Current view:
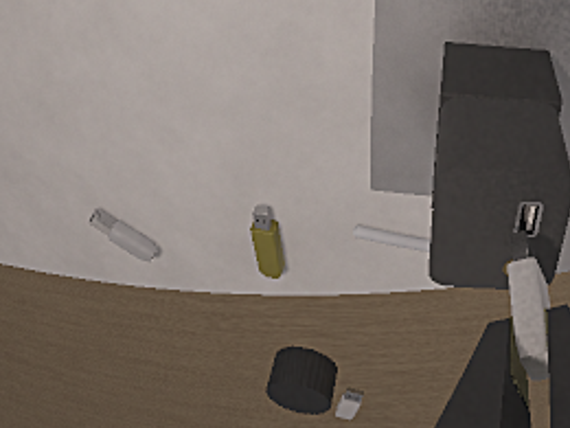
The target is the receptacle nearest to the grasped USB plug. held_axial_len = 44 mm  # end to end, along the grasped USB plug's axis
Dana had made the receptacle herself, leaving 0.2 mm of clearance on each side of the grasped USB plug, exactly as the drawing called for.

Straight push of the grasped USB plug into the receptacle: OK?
No. Twist the grasped USB plug 23° clockwise, as seen from its tail end. Shift the grasped USB plug 2.3 mm to the right and 4.1 mm nearer to the camera. Then guide it straight in.
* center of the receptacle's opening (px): [528, 219]
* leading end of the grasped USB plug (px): [523, 244]
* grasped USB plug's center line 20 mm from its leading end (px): [530, 295]
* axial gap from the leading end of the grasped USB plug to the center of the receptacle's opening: 6.3 mm
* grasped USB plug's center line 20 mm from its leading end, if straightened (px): [529, 296]
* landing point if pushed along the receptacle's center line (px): [521, 230]
